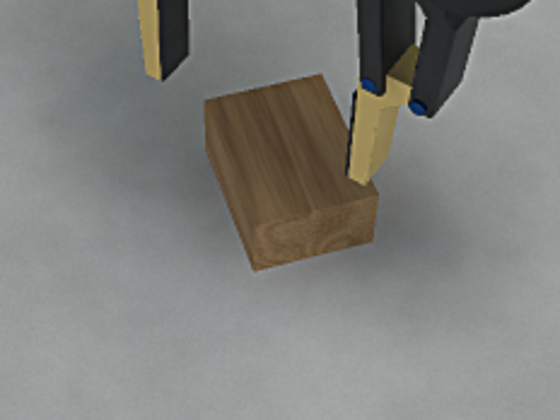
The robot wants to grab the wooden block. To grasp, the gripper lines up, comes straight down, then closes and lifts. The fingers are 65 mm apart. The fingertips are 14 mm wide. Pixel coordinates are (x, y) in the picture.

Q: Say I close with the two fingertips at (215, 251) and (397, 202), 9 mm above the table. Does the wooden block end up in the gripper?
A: Yes.
